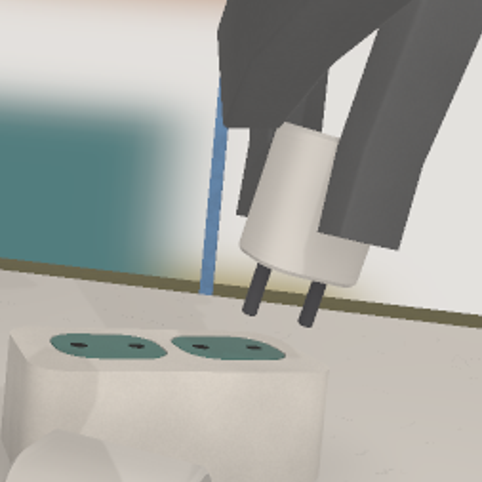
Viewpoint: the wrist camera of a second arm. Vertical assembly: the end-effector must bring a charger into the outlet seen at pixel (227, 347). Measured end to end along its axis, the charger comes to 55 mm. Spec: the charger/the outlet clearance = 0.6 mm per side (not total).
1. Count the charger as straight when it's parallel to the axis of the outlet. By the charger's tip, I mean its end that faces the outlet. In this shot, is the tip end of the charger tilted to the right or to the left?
It's tilted to the left.

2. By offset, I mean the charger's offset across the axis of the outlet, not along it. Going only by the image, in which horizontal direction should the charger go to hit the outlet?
Leftward

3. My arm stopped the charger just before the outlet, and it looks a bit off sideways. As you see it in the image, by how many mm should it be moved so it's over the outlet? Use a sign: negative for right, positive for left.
+14 mm

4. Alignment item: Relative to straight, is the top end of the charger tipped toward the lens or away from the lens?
The top end is tipped 4° toward the lens.

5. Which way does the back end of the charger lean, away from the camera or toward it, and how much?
Toward the camera, 4 degrees.

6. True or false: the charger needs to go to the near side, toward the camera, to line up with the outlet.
False
